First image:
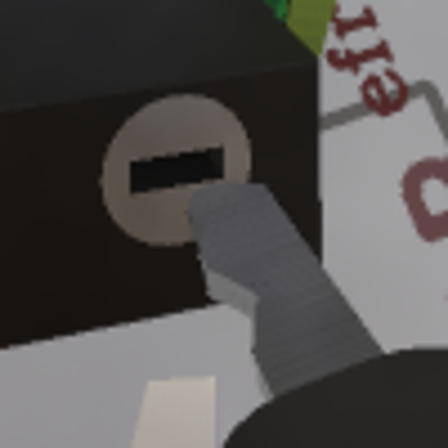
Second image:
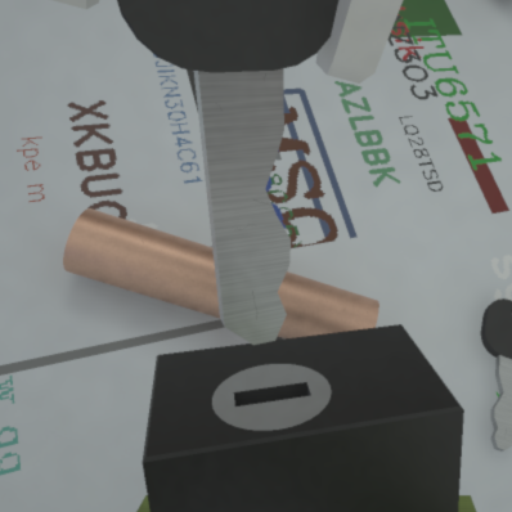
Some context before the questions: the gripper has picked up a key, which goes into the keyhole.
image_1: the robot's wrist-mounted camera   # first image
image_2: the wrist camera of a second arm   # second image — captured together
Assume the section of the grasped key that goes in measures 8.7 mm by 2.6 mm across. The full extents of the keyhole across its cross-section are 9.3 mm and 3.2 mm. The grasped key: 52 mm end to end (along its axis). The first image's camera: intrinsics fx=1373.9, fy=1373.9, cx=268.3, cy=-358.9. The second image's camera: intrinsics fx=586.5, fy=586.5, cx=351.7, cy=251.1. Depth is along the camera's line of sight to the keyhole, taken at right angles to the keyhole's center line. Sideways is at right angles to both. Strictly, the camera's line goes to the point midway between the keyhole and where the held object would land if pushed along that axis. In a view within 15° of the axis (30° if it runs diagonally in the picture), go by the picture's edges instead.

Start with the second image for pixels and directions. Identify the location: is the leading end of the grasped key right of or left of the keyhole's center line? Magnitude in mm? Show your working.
Tip at [261, 337], keyhole at [272, 394]
Gap along the axis ≈ 8.5 mm
Pushed straight in, it lands at [266, 400]
Its miss has a component of 6.6 px left
Scale that way ≈ 8.21 px/mm
Offset = 6.6 / 8.21 = 0.8 mm
Final answer: left, 0.8 mm

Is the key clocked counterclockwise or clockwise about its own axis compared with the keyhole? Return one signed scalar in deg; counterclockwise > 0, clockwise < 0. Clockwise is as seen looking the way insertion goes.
9

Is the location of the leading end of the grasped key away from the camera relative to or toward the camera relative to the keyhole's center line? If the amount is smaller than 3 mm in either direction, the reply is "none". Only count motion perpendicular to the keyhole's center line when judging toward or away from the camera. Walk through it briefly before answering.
The second image: tip at [261, 337], keyhole at [272, 394]
The first image: tip at [210, 198], keyhole at [177, 170]
Let g be the gap along the axis, d the offset away from the second image's camera, and s the offset to the right in the second image
s ≈ -0.8 mm
In the second image it looks 6.6 mm out along the axis: 0.84 g + 0.54 d = 6.6
In the first image it looks 1.3 mm across the axis (right is positive): -0.51 d - 0.86 s = 1.3
Solving: g = 8.6 mm, d = -1.2 mm
Final answer: none
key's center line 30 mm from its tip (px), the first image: [334, 397]
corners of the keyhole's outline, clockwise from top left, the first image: [129, 161], [223, 145], [224, 178], [130, 194]
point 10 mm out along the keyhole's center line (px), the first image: [206, 219]
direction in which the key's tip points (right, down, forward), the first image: [-0.32, -0.08, 0.94]
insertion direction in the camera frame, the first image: [-0.32, -0.08, 0.95]
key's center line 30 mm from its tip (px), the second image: [239, 71]
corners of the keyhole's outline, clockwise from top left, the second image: [233, 392], [306, 382], [311, 395], [235, 407]
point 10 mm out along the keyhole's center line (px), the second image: [267, 321]
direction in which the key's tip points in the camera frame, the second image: [0.02, 0.94, 0.33]
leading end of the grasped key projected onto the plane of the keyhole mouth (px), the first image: [186, 157]

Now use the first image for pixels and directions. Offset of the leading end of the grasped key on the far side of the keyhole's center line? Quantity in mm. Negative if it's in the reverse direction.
-0.5
